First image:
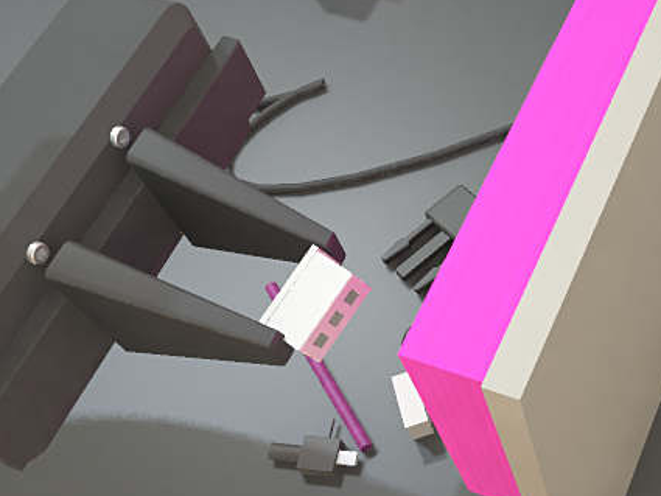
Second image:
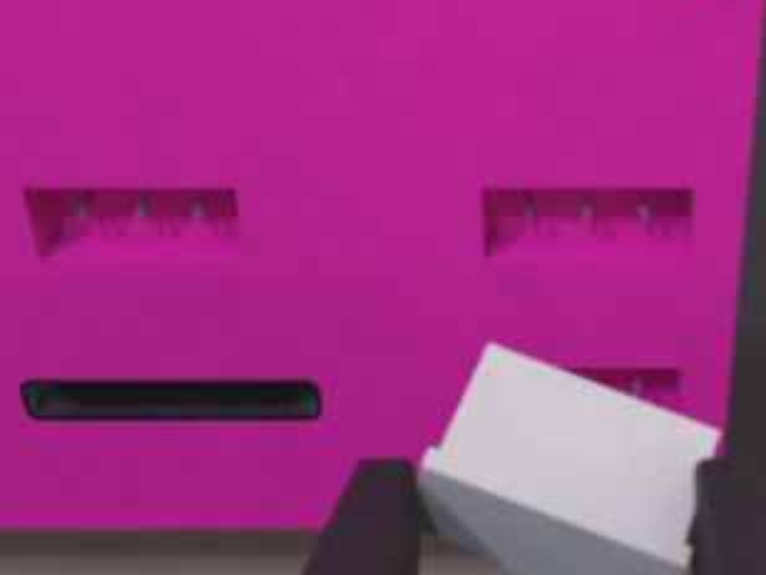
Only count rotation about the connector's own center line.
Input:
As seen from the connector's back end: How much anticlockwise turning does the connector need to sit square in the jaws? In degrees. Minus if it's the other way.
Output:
+12
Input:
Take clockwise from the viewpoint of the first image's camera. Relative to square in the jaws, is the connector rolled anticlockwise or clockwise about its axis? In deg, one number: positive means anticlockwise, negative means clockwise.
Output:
+12
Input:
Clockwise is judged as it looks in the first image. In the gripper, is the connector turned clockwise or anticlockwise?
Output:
anticlockwise
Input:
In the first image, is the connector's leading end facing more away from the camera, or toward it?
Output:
toward
